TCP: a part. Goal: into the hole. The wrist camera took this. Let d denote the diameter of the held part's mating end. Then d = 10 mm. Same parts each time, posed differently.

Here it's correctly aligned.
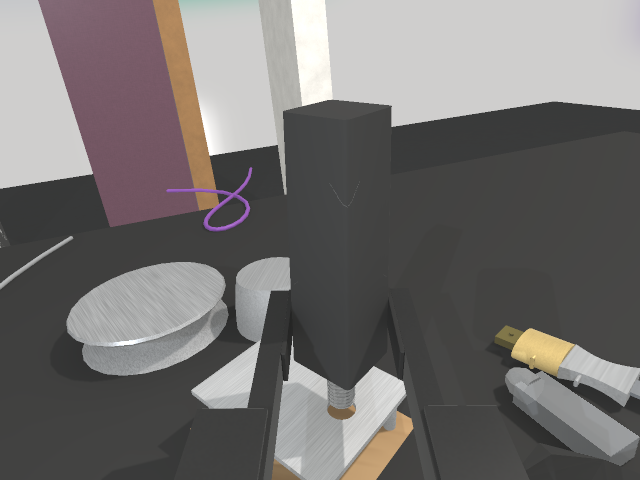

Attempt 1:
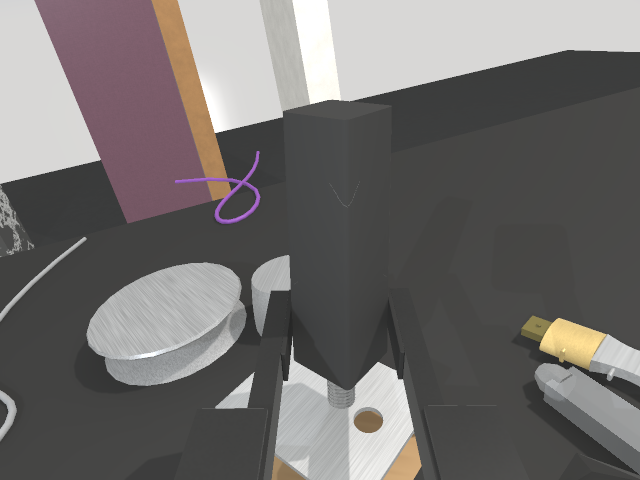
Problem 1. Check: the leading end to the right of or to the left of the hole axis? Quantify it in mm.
9 mm left

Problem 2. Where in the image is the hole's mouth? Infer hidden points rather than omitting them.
[368, 419]

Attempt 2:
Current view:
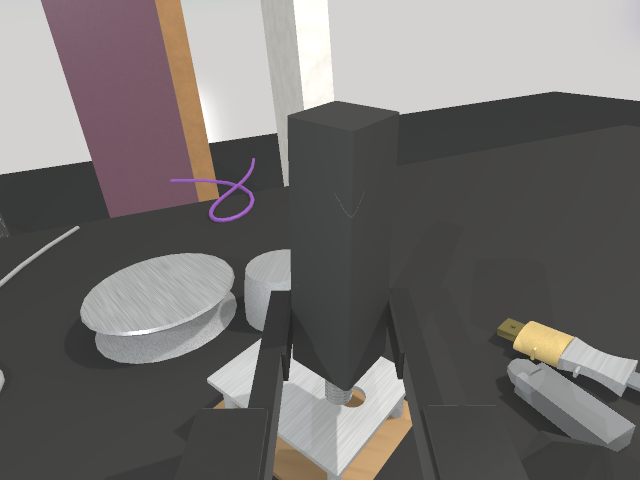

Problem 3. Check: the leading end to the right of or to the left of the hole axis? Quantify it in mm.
5 mm left

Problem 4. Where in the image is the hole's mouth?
[351, 396]

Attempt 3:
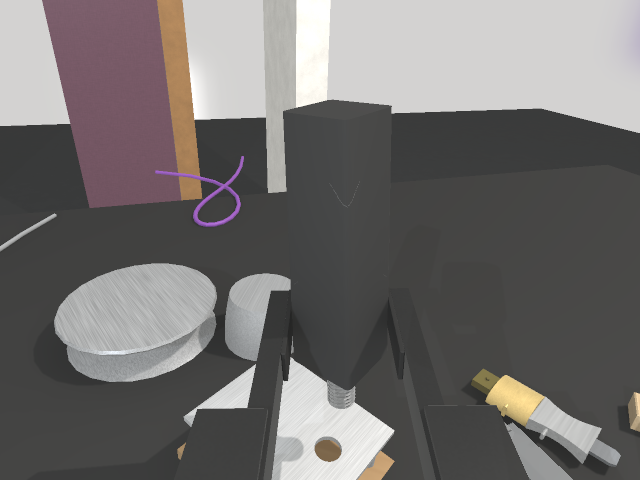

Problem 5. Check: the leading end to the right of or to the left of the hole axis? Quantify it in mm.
2 mm right

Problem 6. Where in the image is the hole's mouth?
[328, 448]

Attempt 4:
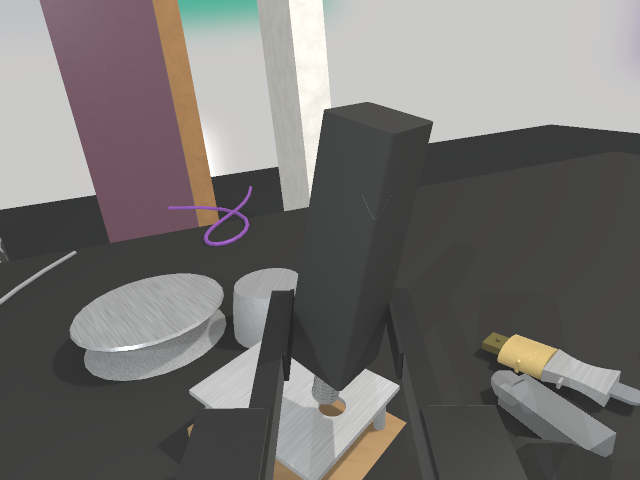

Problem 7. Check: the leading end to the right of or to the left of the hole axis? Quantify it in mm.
3 mm left

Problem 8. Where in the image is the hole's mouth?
[332, 405]

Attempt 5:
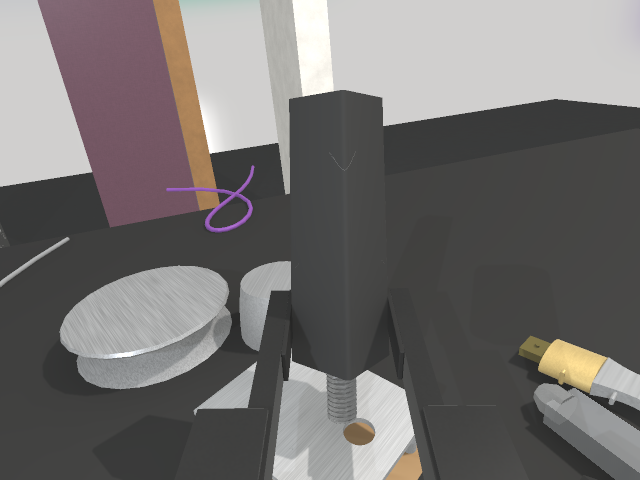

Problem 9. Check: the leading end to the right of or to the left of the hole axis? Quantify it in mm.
6 mm left

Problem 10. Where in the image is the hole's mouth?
[359, 431]

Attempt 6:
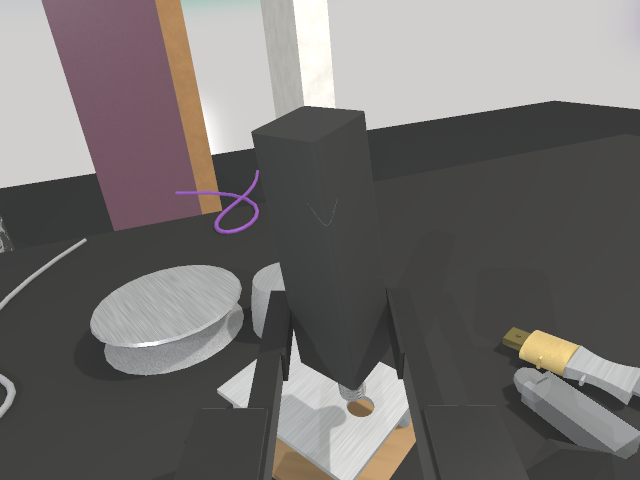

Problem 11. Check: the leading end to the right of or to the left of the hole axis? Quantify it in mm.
3 mm left

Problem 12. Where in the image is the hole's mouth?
[360, 405]

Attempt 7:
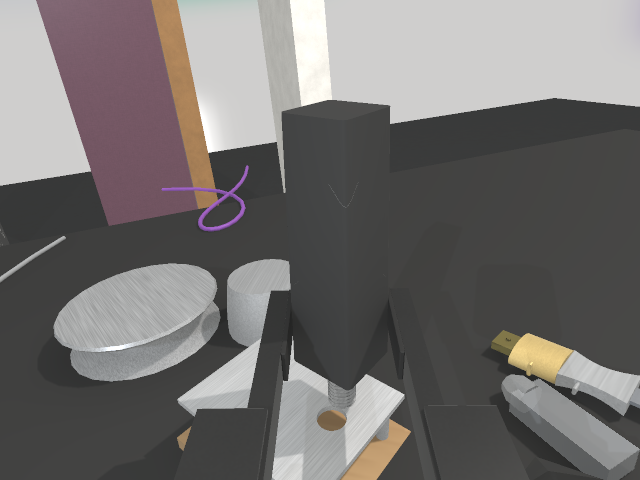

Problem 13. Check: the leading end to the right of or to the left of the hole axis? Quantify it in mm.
4 mm right

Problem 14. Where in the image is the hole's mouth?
[331, 418]
